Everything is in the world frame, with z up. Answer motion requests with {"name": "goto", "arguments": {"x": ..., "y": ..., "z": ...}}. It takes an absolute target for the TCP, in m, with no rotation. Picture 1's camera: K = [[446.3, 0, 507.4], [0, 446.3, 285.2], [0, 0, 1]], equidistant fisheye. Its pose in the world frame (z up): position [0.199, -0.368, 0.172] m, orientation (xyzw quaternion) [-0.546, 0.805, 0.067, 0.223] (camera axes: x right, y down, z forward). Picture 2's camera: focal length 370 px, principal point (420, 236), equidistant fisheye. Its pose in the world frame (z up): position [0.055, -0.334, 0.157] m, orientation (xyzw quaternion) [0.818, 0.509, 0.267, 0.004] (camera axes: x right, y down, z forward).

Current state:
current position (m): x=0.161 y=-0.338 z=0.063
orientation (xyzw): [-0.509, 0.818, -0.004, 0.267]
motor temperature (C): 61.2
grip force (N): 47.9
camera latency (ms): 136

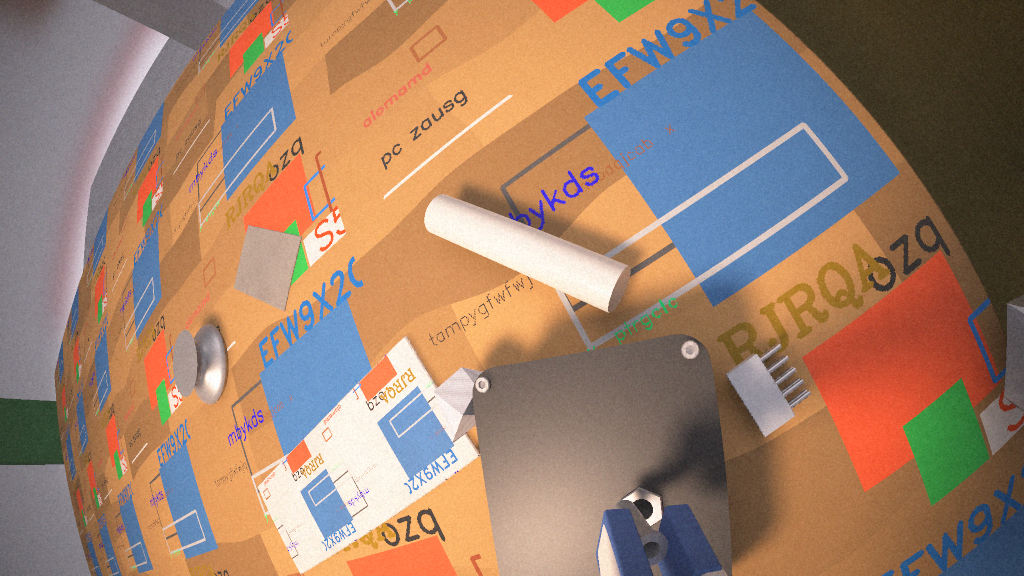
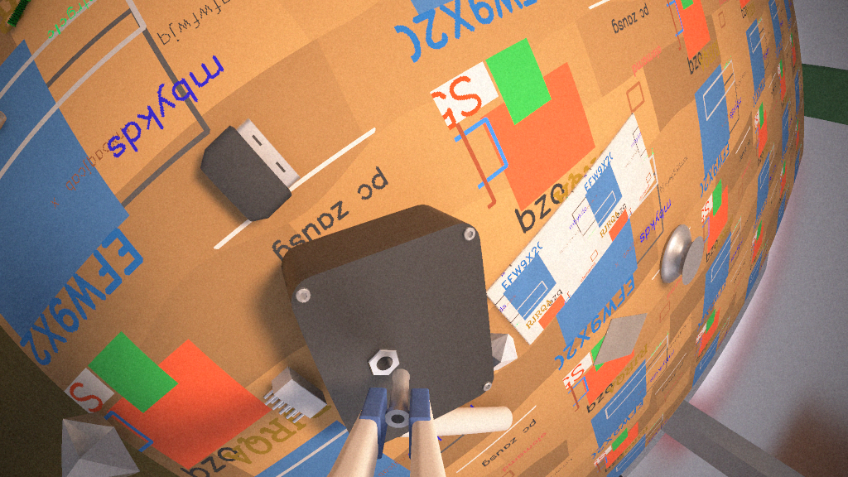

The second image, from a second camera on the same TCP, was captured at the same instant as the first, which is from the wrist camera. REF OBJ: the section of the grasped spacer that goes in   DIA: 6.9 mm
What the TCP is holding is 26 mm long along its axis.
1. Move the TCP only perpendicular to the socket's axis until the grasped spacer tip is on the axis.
{"name": "goto", "arguments": {"x": 0.157, "y": -0.341, "z": 0.063}}
